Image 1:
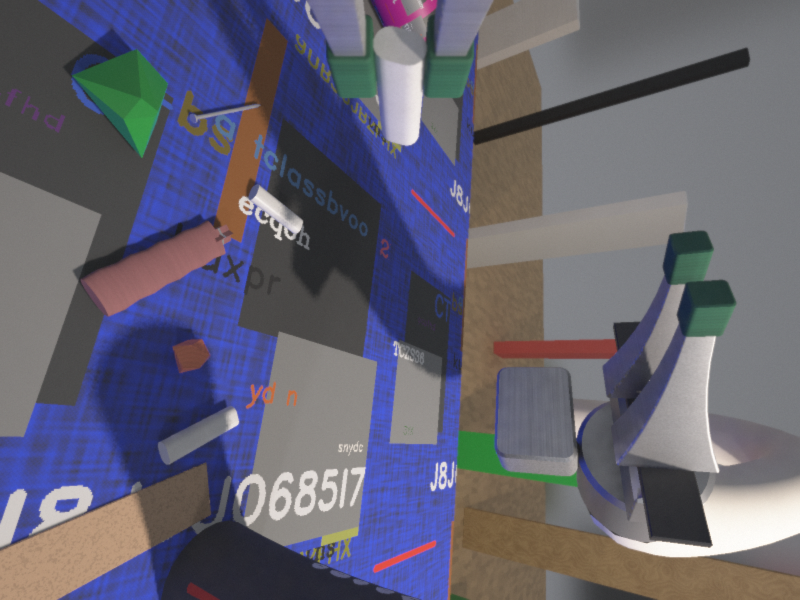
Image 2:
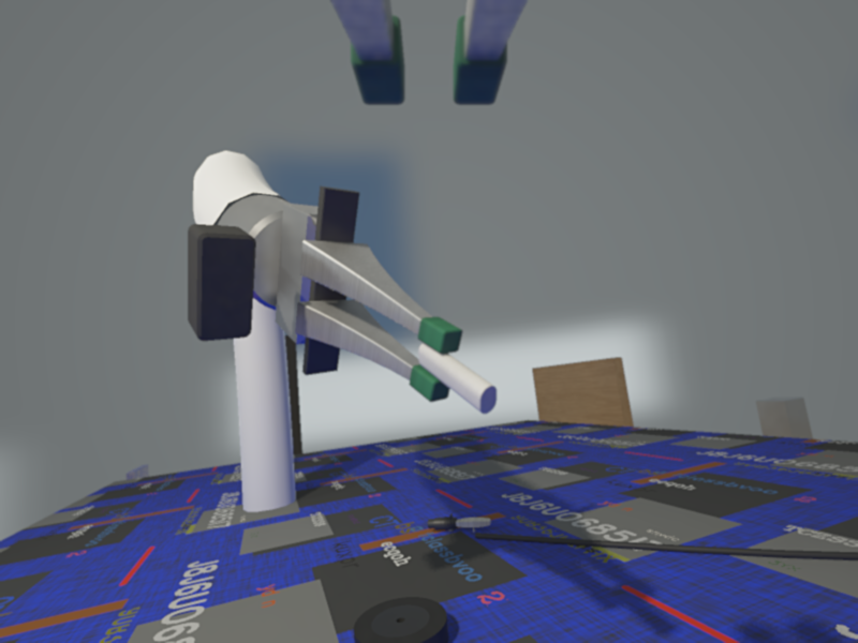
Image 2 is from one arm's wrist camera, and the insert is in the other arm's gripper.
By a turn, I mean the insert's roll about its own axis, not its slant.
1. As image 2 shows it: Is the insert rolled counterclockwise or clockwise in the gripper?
Counterclockwise
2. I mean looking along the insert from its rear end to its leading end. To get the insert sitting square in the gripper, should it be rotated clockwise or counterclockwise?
Counterclockwise
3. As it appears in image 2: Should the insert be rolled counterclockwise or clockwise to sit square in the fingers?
Clockwise
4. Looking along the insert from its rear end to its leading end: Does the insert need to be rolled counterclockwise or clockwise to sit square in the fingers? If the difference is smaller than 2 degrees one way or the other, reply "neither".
Counterclockwise
